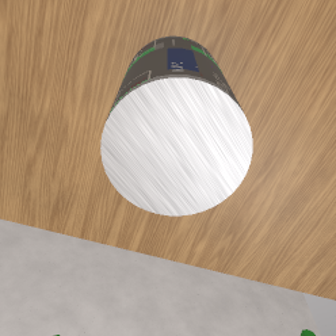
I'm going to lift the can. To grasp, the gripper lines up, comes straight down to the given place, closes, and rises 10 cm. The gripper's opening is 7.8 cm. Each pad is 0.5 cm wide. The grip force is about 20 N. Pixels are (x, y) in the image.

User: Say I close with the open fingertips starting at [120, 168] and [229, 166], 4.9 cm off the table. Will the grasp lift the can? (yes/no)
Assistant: no
